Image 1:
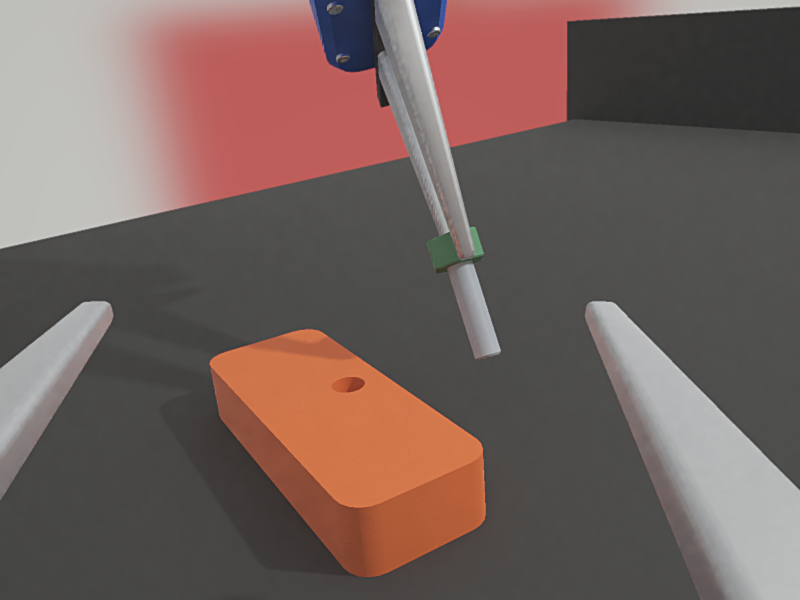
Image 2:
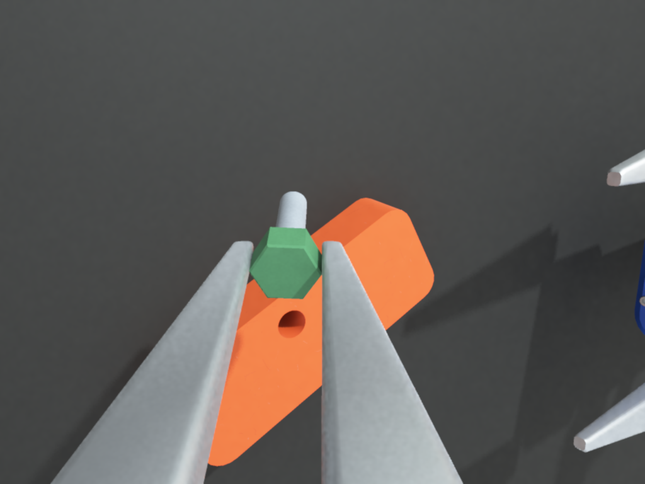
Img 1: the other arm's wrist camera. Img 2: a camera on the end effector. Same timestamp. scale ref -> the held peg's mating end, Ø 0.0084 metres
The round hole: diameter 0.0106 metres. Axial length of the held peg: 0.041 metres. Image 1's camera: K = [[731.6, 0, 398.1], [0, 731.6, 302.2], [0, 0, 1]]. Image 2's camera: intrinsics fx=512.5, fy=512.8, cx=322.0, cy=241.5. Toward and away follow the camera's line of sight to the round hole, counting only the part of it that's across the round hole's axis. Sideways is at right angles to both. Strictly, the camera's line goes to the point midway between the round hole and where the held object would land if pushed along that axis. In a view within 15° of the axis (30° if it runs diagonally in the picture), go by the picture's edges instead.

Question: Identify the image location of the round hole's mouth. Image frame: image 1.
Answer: (348, 384)
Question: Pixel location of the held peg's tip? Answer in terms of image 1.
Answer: (488, 357)
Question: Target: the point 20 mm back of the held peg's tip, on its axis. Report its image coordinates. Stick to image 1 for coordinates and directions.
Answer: (469, 297)
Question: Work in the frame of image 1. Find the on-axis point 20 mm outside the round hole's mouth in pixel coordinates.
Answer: (341, 326)
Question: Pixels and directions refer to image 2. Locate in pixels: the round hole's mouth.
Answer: (292, 324)
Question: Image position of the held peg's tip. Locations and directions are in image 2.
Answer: (293, 202)
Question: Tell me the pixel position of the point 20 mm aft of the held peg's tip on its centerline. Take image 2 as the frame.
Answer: (290, 233)
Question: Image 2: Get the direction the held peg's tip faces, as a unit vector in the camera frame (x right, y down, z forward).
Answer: [0.00, -0.50, 0.87]
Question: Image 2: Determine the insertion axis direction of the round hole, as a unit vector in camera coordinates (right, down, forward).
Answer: [-0.48, -0.28, 0.83]
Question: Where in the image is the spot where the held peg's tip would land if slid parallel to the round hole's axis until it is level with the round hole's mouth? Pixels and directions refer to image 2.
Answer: (287, 199)
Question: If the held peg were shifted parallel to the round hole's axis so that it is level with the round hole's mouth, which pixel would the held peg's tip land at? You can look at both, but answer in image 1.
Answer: (489, 370)
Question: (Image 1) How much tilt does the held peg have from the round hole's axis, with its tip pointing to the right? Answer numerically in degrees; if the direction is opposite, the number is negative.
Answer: 12
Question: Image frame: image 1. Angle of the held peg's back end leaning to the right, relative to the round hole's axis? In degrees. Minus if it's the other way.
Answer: -12
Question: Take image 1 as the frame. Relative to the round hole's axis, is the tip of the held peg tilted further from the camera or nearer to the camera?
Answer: nearer
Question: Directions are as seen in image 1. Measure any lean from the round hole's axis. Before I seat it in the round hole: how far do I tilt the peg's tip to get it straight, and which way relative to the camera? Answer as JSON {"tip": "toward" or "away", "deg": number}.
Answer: {"tip": "away", "deg": 28}
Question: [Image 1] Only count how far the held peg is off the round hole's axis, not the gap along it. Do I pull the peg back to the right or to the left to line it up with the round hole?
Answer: left
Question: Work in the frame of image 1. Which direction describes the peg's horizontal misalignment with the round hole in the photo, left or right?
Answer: Right
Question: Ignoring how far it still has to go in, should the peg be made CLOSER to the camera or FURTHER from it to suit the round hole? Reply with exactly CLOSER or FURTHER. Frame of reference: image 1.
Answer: CLOSER
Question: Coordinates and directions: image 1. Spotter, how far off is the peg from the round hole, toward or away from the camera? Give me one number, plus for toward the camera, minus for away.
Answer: -2 mm
